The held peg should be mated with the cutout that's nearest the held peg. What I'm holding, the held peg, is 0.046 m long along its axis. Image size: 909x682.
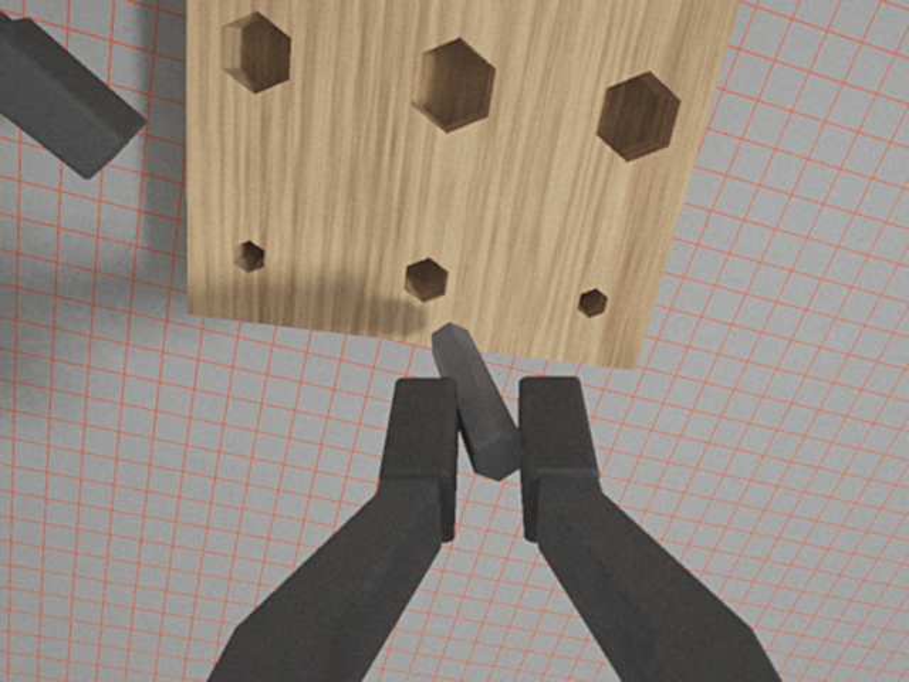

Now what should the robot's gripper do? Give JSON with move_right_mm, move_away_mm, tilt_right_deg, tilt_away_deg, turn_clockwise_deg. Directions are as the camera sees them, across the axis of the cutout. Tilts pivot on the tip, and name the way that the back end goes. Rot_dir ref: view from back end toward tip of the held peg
{"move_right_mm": -4.9, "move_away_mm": -10.4, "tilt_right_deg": -8, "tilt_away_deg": -1, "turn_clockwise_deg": 10}
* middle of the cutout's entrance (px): (425, 280)
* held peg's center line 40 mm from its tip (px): (491, 439)
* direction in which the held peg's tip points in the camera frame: [-0.19, -0.40, 0.89]
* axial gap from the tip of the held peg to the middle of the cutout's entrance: 10.3 mm
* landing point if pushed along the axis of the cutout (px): (448, 322)
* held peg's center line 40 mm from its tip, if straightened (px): (456, 438)
